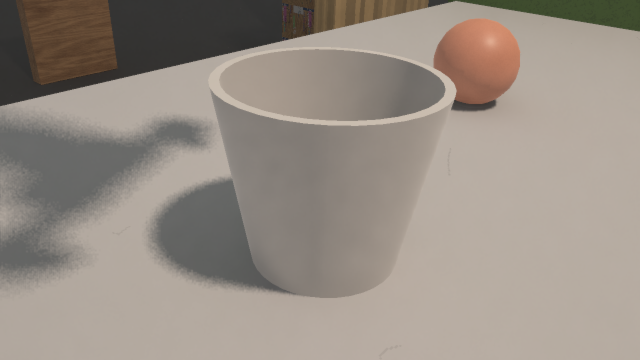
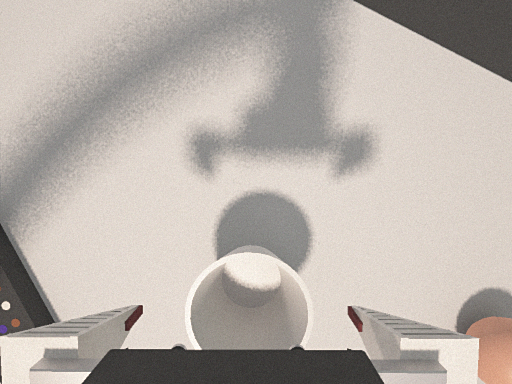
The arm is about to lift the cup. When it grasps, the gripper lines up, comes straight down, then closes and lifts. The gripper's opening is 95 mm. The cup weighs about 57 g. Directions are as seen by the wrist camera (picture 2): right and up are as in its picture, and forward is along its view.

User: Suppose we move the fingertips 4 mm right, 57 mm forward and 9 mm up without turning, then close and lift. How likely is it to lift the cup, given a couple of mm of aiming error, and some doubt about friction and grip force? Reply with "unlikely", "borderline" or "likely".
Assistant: unlikely

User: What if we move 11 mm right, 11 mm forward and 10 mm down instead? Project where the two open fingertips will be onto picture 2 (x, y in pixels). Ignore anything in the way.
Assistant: [173, 321] and [362, 322]

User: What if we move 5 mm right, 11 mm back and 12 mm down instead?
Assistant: [144, 346] and [365, 347]
